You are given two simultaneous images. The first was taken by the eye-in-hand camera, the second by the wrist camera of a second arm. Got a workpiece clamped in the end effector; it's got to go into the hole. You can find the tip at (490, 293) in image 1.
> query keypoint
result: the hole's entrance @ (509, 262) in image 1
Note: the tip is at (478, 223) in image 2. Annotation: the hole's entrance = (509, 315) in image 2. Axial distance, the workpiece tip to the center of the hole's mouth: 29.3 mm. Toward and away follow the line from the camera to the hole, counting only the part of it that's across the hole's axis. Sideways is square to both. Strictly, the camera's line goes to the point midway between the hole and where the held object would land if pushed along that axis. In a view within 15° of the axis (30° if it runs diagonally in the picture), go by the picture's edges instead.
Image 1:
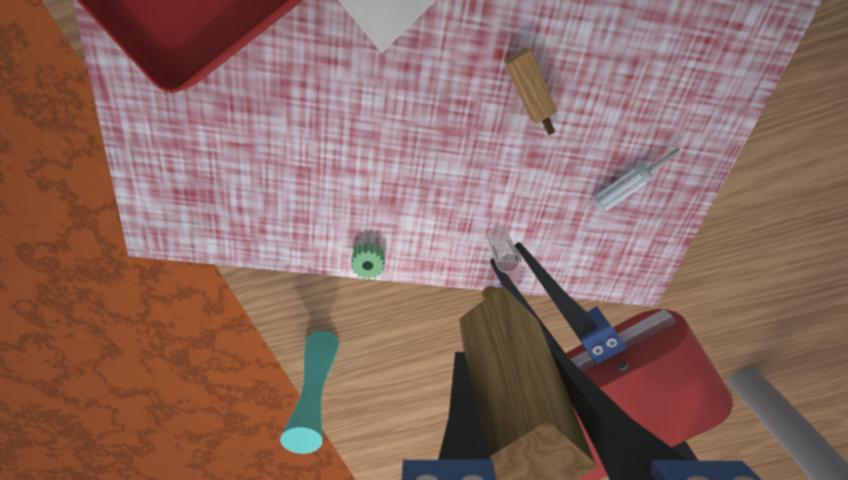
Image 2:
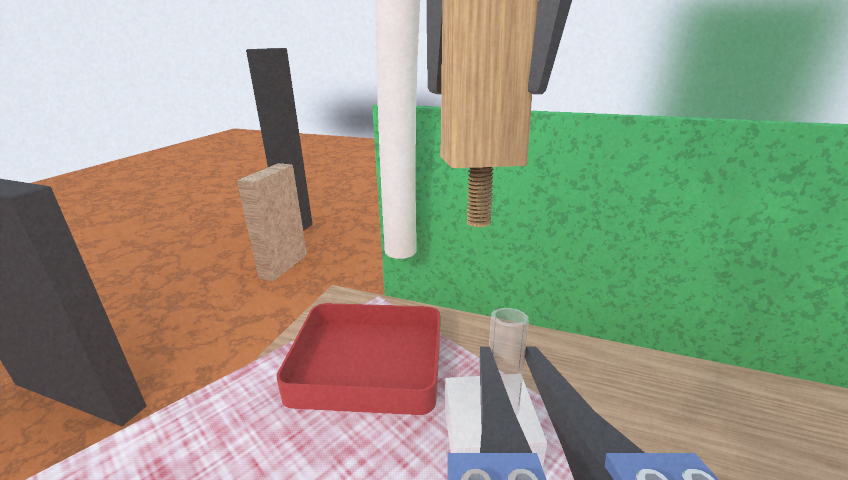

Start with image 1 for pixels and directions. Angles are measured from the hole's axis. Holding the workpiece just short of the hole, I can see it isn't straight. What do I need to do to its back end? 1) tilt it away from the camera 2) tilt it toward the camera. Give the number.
2
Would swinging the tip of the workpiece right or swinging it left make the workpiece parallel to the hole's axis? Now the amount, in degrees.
Left, 1 degree
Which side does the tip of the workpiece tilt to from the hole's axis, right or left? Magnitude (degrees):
Right, 1 degree
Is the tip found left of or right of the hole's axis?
Left
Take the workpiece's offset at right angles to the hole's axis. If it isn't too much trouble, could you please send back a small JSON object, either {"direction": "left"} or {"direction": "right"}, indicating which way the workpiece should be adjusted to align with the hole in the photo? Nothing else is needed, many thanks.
{"direction": "right"}
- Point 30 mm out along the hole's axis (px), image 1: (522, 292)
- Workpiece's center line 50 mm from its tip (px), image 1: (513, 377)
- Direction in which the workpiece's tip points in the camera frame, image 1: [0.00, -0.42, 0.91]
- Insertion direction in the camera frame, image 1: [0.00, -0.38, 0.92]
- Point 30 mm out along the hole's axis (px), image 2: (517, 228)
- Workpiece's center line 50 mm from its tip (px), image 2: (485, 52)
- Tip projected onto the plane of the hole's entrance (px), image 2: (474, 305)
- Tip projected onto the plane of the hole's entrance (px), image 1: (482, 263)
